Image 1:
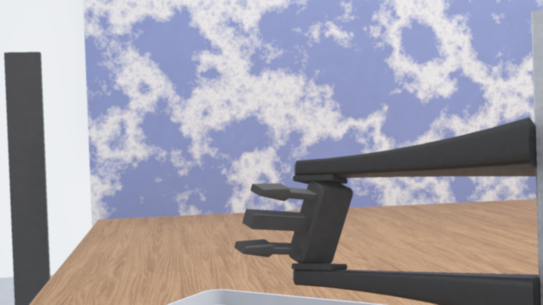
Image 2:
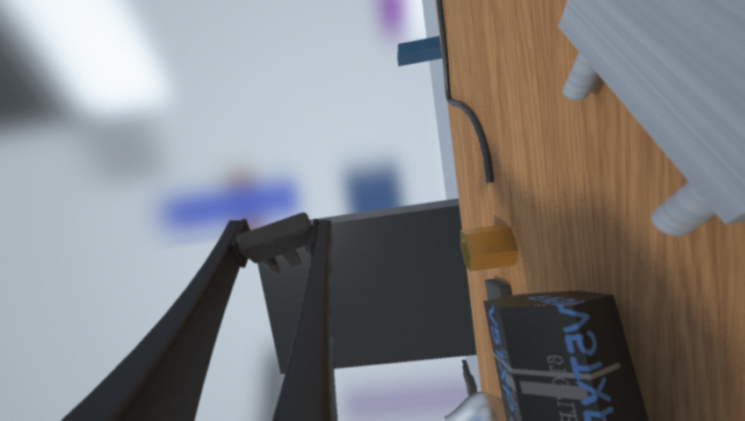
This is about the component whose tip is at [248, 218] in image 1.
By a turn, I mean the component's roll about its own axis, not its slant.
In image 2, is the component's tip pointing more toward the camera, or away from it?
away
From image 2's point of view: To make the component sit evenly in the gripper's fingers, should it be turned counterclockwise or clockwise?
clockwise
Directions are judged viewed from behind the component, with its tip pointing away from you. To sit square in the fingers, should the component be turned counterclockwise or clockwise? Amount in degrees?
clockwise, 22 degrees
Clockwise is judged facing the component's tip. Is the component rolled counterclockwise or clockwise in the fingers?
clockwise
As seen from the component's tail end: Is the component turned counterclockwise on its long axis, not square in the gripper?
yes
